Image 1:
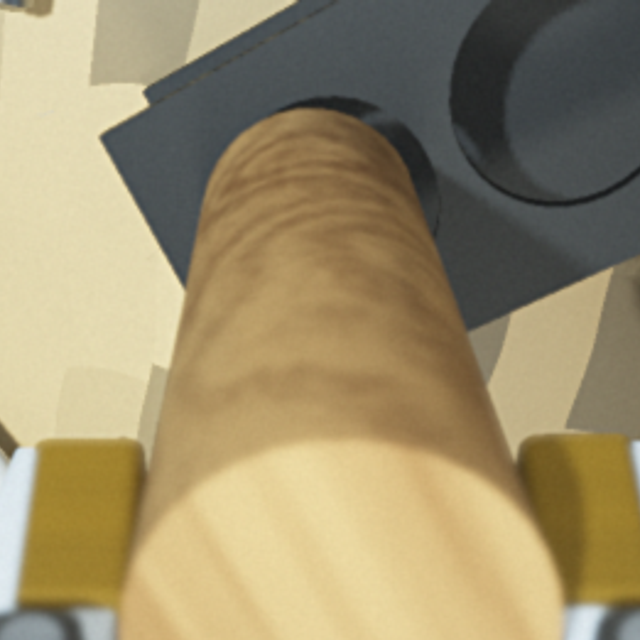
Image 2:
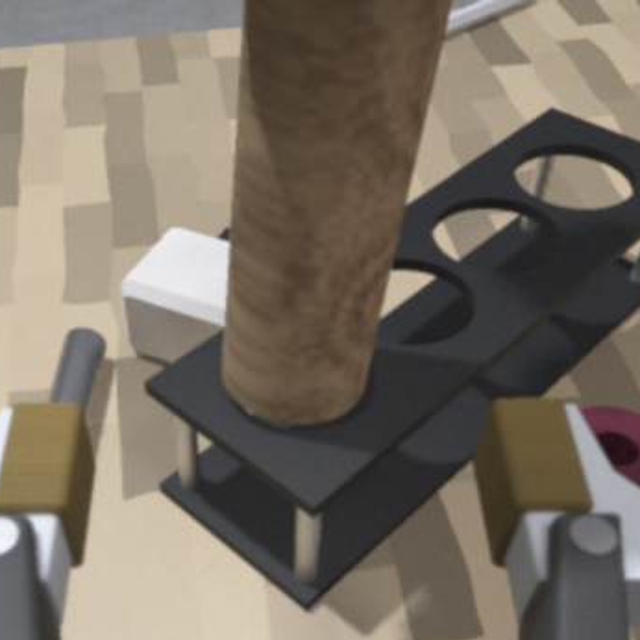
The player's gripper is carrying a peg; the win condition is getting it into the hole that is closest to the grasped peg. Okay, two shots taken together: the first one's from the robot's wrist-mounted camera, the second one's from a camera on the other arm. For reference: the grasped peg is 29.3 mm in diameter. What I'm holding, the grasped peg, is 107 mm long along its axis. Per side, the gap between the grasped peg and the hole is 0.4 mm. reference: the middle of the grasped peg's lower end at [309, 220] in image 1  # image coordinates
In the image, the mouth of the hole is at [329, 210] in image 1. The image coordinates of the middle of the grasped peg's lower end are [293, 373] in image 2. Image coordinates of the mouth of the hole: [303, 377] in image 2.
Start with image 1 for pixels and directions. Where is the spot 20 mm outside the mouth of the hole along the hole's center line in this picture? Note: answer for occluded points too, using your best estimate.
[320, 252]
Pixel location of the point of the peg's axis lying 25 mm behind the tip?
[313, 275]
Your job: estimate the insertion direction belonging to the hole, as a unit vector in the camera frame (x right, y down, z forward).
[0.12, -0.51, 0.85]
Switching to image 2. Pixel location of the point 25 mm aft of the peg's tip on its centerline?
[308, 269]
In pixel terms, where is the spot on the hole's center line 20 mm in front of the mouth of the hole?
[307, 300]
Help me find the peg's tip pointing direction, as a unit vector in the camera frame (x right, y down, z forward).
[-0.05, 0.64, 0.76]
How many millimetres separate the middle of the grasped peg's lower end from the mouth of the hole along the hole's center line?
2.6 mm
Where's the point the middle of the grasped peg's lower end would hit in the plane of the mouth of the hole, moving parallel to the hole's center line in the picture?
[292, 382]
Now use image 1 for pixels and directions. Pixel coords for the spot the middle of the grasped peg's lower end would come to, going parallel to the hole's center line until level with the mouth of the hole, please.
[310, 215]
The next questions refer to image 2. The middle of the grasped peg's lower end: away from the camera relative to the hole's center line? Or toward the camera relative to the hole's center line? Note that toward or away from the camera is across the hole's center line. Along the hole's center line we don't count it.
Toward
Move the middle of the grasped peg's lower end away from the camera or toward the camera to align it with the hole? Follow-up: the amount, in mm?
Away, 1.7 mm
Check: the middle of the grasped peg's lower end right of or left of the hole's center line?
Left
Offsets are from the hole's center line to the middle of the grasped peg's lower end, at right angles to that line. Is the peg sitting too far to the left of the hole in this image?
Yes
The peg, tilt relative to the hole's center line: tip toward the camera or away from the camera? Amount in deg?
Toward, 2°
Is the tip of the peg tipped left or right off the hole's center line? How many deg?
Left, 5°
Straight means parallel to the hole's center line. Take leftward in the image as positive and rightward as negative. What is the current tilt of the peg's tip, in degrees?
5°
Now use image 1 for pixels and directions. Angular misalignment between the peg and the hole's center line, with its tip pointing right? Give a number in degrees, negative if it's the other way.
-5
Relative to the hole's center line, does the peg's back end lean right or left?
Right
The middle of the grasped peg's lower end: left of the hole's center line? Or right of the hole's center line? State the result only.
Left
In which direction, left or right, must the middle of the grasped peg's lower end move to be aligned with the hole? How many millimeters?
Right, 2.4 mm
